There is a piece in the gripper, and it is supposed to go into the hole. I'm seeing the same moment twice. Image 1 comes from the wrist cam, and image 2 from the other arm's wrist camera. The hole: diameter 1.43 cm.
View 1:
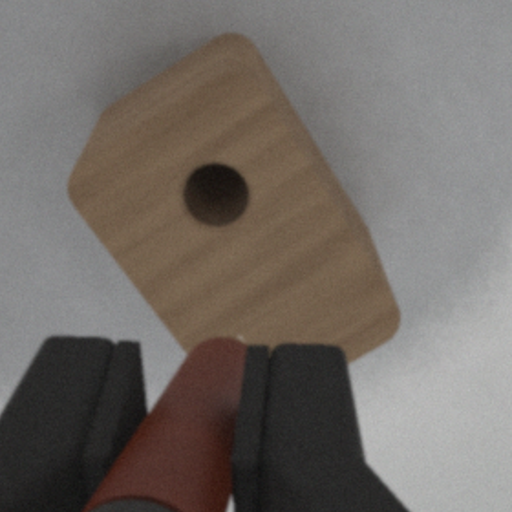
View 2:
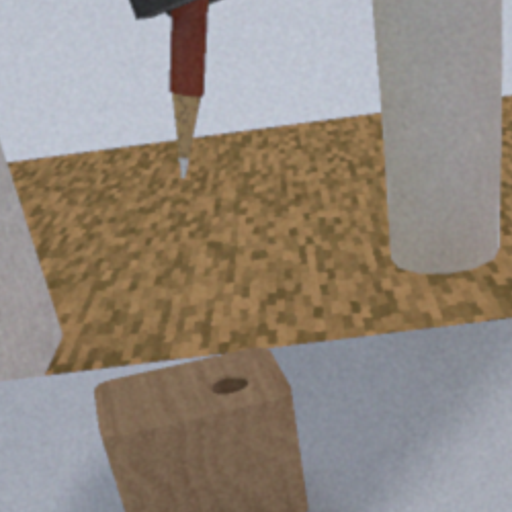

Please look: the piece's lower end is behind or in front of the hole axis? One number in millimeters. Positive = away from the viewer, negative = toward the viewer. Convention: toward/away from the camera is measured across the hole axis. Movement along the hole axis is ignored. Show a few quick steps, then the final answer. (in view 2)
View 2: leading end at (183, 178), hole at (228, 383)
View 1: leading end at (239, 339), hole at (216, 196)
Let g be the gap along the axis, d the offset away from view 2's camera, and s the offset to the right in view 2
s ≈ -1.6 mm
In view 2 it looks 66.1 mm out along the axis: 0.9 g + 0.44 d = 66.1
In view 1 it looks 4.3 mm across the axis (right is positive): -0.86 d - 0.51 s = 4.3
Solving: g = 75.4 mm, d = -4.1 mm
Answer: -4.1
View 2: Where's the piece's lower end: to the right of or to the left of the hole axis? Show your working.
Leading end at (183, 178), hole at (228, 383)
Gap along the axis ≈ 75.6 mm
Pushed straight in, it lands at (225, 389)
Its miss has a component of 4.2 px to the left
Scale that way ≈ 2.62 px/mm
Offset = 4.2 / 2.62 = 1.6 mm
Answer: Left
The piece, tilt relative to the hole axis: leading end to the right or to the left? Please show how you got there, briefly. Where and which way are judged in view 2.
Leading end at (183, 178)
30 mm back along its center line: (187, 71)
If it were straight, that would be at (162, 71)
The difference has a component of 24.9 px to the right
At about 3.34 px/mm, that's 24.9 / 3.34 = 7.5 mm
Its back end leans asin(7.5 / 30) = 14° that way, so its leading end points to the left
Answer: Left
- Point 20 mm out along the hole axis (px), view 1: (215, 226)
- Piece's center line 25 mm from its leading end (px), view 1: (222, 378)
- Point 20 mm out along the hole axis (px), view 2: (219, 334)
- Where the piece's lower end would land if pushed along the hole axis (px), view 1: (236, 195)
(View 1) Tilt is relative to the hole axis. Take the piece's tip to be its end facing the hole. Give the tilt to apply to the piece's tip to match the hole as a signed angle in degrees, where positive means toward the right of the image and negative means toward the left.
-6°
